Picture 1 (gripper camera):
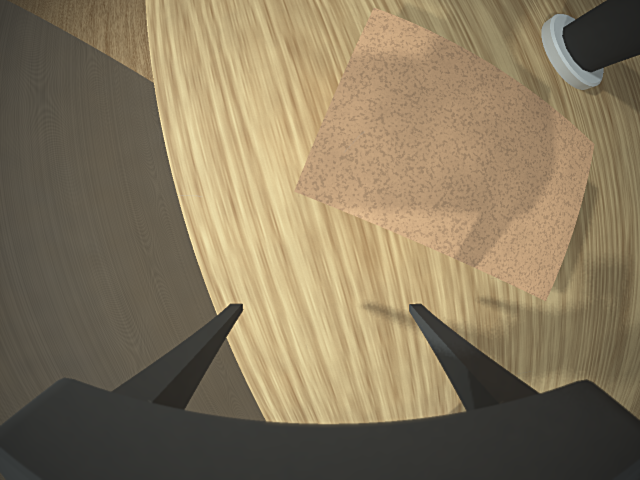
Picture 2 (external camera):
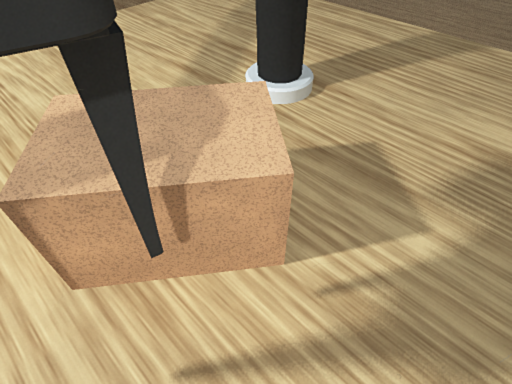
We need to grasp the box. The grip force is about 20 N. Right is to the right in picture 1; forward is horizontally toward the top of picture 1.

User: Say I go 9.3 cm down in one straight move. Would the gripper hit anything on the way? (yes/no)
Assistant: yes
